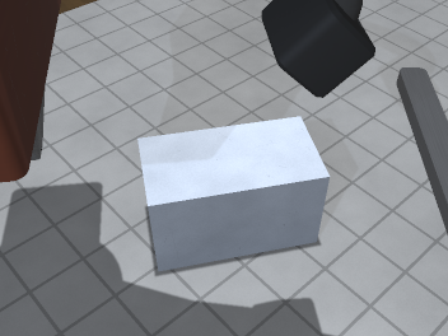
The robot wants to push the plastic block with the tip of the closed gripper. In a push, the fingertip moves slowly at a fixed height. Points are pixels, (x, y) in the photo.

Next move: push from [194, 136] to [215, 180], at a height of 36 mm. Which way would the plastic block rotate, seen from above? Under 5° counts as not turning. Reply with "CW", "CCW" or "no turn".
CCW
